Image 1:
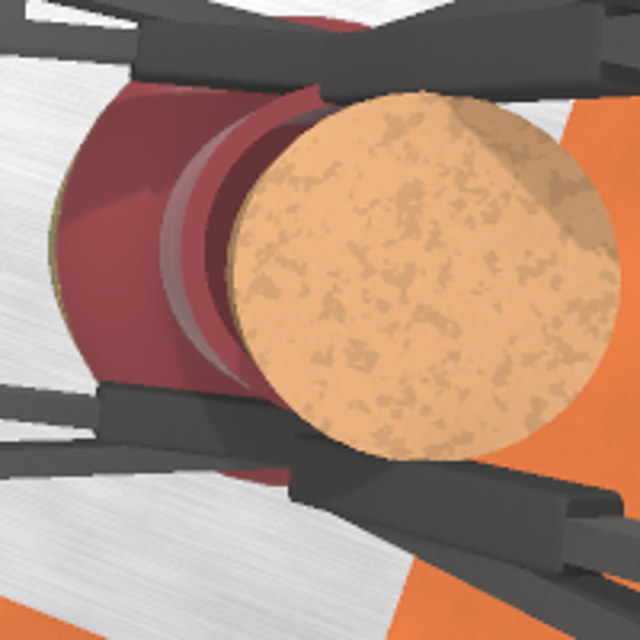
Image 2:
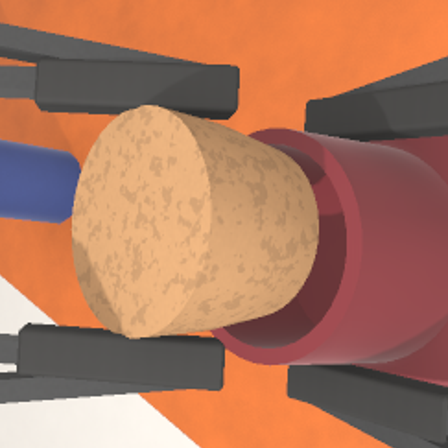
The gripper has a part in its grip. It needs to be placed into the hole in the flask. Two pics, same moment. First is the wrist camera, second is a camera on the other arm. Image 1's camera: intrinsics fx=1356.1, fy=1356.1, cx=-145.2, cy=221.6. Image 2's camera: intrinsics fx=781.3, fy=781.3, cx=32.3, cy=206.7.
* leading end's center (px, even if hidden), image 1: (361, 271)
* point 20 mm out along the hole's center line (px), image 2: (162, 237)
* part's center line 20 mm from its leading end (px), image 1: (414, 276)
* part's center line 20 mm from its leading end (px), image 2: (149, 222)
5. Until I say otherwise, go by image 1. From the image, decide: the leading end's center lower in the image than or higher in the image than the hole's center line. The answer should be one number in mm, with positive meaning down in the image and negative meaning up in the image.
2.1
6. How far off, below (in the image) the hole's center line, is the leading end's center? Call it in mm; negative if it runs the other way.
2.1
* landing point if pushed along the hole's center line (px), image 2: (262, 232)
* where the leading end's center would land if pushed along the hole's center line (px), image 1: (355, 271)
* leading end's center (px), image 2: (250, 231)
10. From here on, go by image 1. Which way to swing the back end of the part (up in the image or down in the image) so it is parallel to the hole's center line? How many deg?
0°
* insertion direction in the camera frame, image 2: [0.88, 0.08, 0.48]
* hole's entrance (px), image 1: (356, 252)
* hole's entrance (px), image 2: (262, 245)
